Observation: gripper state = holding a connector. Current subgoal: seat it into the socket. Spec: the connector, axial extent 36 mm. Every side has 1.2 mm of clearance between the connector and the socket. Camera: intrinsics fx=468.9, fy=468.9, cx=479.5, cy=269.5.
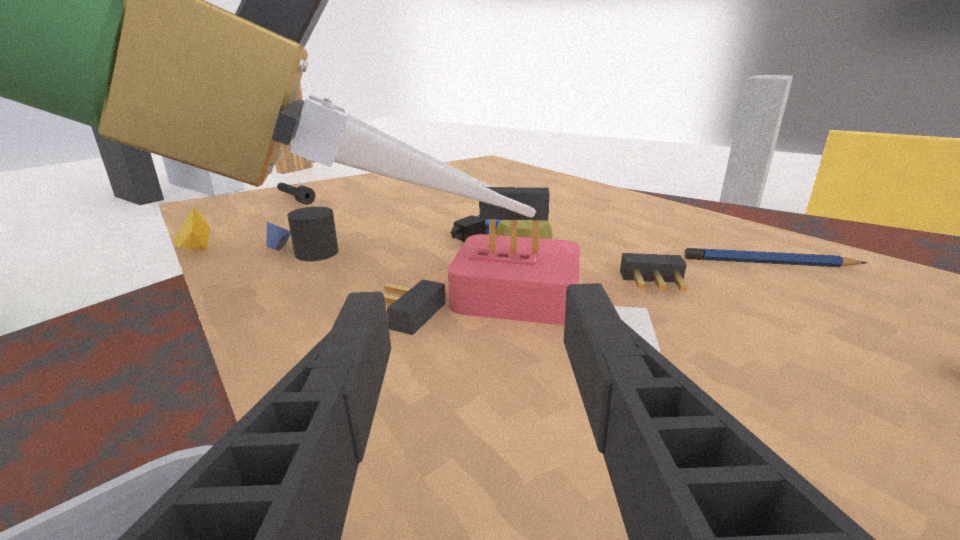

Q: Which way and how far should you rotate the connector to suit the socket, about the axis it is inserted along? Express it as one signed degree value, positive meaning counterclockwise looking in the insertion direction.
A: -6°
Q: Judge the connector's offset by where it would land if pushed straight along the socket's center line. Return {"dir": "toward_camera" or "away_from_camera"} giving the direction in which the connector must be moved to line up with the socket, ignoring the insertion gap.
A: {"dir": "away_from_camera"}
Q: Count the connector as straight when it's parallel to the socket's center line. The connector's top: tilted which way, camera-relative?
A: Away from the camera.
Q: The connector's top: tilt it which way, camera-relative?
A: Toward the camera.
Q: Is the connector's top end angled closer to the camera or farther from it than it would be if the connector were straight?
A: It's angled farther from the camera.
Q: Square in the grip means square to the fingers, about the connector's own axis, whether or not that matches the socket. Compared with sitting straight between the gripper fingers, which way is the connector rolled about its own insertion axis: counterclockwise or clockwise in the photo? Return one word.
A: clockwise
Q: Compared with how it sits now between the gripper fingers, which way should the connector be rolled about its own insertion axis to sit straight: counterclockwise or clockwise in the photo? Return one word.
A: counterclockwise
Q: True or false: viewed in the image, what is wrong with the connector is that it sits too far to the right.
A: True
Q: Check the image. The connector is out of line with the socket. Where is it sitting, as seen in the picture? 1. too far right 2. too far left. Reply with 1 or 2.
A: 1
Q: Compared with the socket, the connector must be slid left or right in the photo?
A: Left
